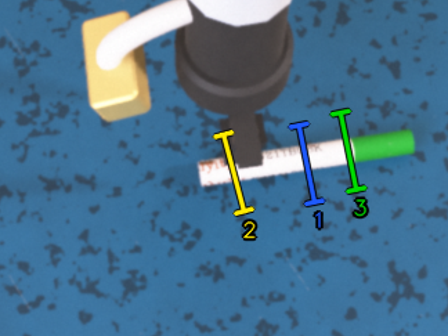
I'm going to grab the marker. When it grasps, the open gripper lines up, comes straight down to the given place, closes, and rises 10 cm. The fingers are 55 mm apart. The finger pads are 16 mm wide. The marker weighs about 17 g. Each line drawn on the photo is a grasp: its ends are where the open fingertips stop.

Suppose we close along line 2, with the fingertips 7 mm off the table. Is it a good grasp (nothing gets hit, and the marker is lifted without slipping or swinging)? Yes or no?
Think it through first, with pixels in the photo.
Open fingertips: (223, 134) and (244, 211)
Way in: clear.
The fingers overlap it by 9 mm from their tips.
Width at the pads: 15 mm
Once gripped, the pads press on it head-on.
Weight: about 17 g
Center of mass: (306, 157), 49 mm horizontally from the middle of where it's gripped
The pads can hold that.
Answer: Yes
